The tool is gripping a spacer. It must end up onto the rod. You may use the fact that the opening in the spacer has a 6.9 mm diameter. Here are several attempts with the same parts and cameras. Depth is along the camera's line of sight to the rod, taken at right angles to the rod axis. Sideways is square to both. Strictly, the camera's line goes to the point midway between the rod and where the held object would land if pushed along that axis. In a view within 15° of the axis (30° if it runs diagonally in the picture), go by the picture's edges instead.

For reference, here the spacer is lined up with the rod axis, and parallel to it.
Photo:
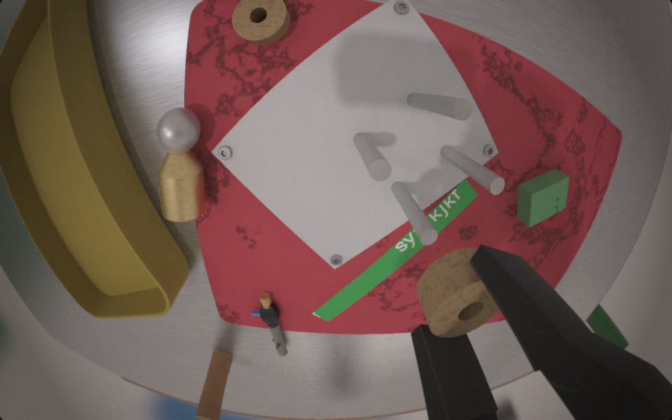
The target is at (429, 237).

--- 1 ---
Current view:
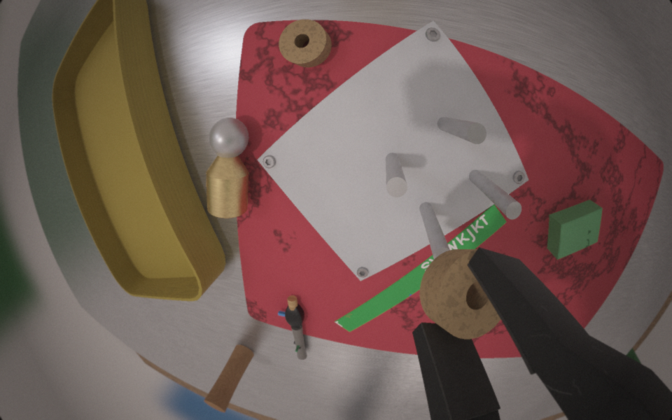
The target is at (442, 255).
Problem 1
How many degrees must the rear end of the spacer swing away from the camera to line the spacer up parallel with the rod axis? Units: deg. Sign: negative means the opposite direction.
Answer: +24

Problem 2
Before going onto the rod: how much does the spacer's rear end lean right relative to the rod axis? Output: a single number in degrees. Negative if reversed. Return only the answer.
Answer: +24
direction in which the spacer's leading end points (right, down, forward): [-0.02, 0.14, 0.99]

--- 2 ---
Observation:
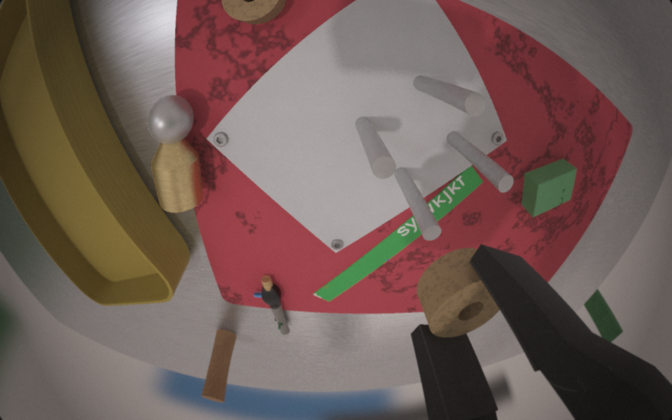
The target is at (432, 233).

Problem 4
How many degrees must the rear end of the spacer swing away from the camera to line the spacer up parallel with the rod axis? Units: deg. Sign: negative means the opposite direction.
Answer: +6

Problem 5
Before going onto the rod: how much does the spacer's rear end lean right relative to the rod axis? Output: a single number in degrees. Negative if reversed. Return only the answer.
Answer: +4
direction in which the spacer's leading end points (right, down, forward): [-0.04, -0.47, 0.88]

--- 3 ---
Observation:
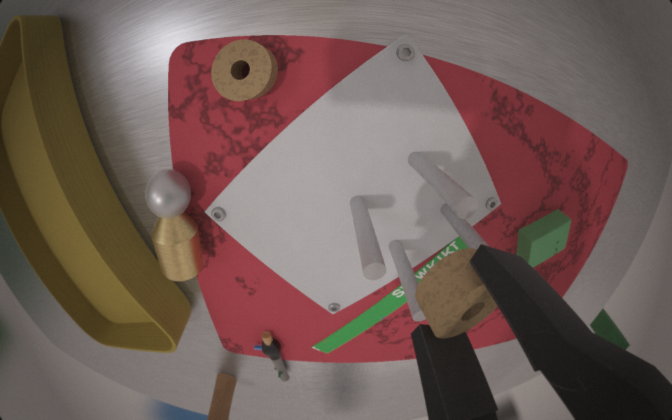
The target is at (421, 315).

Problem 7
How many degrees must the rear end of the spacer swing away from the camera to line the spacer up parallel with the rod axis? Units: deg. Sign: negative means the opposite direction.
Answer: -7

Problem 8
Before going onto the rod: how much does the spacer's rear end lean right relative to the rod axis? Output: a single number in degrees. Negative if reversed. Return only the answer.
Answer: +7
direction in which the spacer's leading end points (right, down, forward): [-0.20, -0.50, 0.84]

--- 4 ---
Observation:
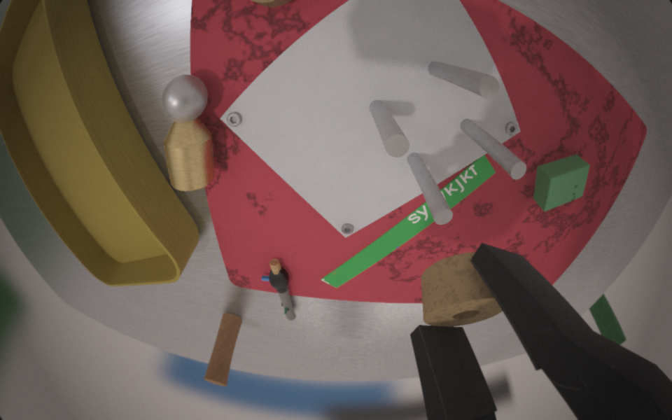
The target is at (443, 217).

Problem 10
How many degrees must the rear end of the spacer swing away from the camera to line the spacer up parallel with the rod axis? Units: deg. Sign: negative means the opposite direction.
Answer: -7

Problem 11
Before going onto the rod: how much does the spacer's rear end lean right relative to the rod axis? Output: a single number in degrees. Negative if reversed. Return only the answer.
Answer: -10
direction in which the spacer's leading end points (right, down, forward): [0.10, -0.75, 0.65]

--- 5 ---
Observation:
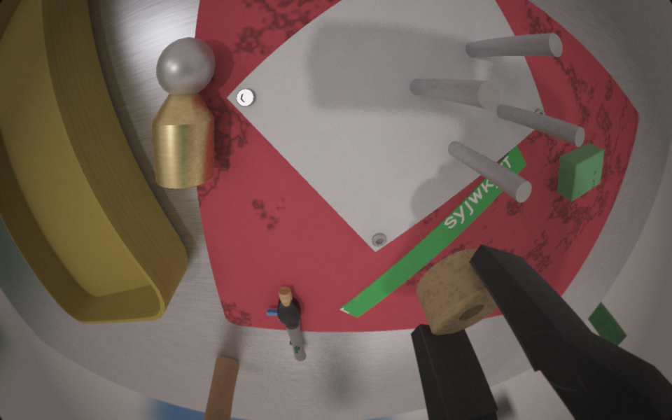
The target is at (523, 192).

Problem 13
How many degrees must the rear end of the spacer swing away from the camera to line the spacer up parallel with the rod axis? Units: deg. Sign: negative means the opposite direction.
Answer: -8

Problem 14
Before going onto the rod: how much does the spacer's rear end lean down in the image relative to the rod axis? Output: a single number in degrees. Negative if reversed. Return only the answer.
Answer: +4
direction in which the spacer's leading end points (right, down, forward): [-0.13, -0.59, 0.79]

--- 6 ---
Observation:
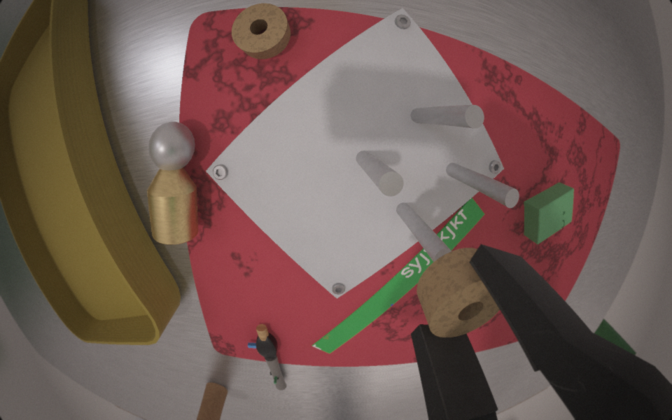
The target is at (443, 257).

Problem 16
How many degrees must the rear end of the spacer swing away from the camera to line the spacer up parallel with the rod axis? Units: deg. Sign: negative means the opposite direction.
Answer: -5

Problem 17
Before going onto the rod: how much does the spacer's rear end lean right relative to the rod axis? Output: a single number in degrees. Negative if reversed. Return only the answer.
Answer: -6
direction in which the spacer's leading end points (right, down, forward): [-0.04, -0.47, 0.88]

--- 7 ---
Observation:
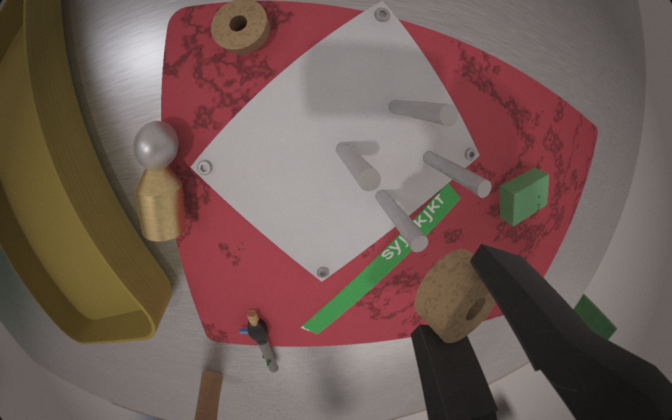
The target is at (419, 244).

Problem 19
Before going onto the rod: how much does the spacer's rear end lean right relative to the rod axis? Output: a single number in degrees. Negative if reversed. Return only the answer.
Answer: +12
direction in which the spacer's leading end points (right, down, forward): [-0.35, -0.33, 0.87]
